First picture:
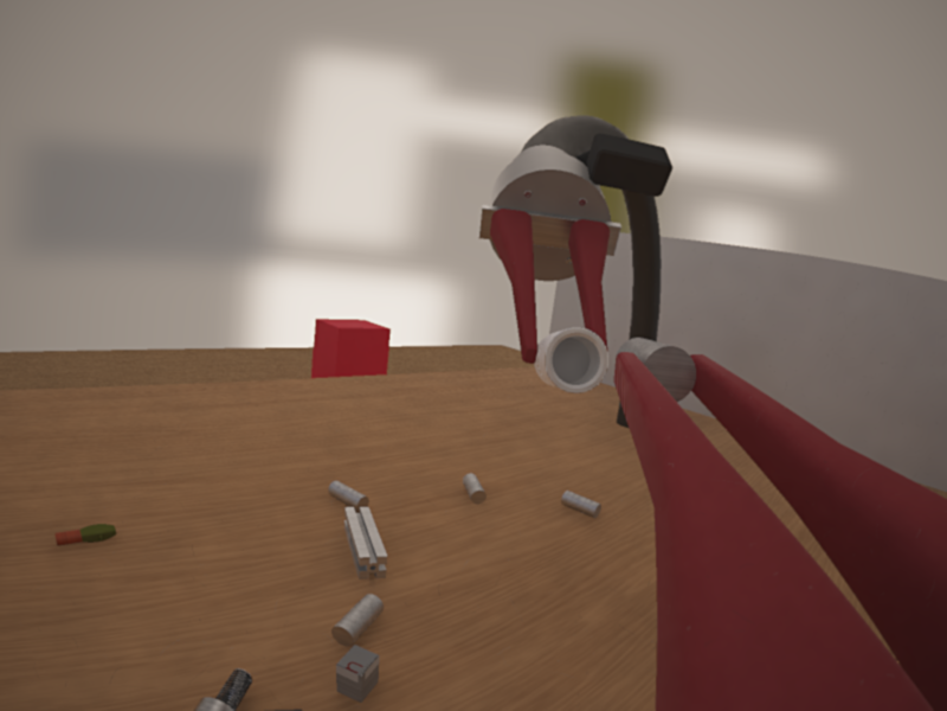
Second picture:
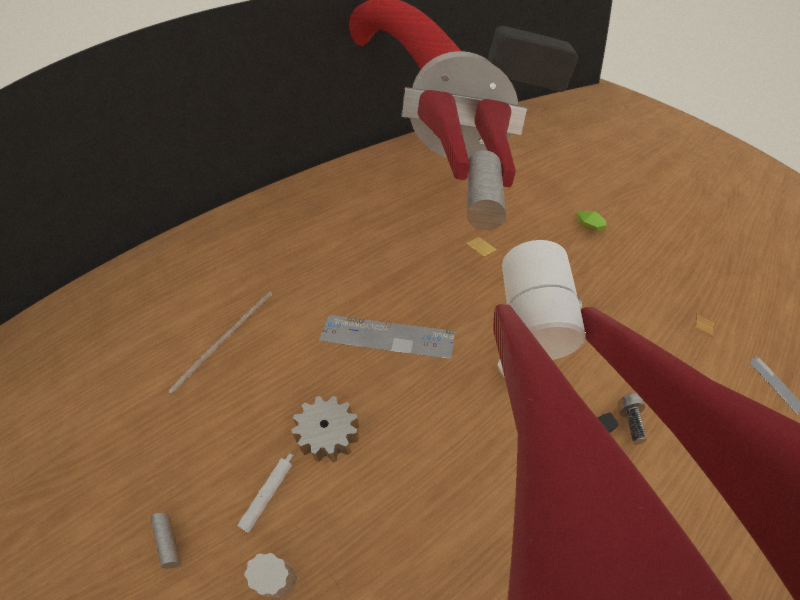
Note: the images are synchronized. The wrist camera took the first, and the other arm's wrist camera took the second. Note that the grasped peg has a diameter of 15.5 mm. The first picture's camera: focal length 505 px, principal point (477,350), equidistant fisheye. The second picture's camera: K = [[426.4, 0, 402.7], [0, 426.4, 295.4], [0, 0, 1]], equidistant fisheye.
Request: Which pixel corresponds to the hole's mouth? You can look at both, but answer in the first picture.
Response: (577,360)
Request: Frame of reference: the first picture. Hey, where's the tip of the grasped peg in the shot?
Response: (637,360)
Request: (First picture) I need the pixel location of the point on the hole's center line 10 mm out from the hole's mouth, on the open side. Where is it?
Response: (582,360)
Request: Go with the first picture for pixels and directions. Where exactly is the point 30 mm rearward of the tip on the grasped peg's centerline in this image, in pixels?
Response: (660,371)
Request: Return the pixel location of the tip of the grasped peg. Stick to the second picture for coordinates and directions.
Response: (486,215)
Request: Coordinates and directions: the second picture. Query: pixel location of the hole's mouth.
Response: (534,262)
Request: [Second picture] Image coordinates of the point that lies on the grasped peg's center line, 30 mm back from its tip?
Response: (484,174)
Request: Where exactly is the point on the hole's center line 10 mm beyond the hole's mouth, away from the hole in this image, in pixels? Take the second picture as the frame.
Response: (530,242)
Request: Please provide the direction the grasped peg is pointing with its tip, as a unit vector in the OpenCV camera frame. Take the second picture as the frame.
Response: [-0.12, 0.75, -0.65]
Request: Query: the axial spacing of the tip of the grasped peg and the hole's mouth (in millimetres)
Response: 21.1 mm
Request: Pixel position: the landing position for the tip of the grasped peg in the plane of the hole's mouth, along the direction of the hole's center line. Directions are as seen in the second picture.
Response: (491,256)
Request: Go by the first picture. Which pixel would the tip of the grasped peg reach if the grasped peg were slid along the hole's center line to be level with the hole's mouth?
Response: (620,360)
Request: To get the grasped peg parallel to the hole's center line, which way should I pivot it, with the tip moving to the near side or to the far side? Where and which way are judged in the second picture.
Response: far side
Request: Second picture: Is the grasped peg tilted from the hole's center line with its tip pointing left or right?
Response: left
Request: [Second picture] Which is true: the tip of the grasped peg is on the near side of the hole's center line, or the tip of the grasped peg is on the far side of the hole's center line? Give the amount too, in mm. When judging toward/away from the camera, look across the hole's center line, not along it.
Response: near side, 7.1 mm
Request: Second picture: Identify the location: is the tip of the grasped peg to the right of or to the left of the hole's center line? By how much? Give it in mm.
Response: left, 15.4 mm
